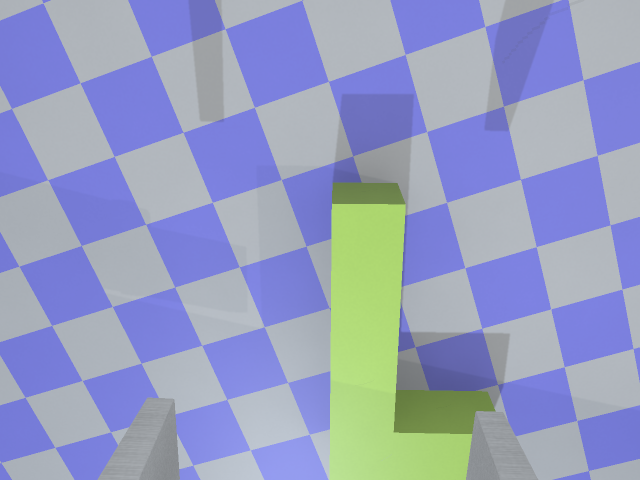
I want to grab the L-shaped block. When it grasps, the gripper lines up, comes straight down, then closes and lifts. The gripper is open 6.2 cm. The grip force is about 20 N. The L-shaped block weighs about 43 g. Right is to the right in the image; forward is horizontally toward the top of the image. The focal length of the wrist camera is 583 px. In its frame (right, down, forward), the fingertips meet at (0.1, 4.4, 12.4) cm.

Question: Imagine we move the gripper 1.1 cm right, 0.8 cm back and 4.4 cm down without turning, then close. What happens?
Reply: It's held firmly, and lifts cleanly.

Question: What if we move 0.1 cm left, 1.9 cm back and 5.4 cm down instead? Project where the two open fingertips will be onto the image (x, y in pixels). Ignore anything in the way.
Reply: (223, 376) and (423, 384)
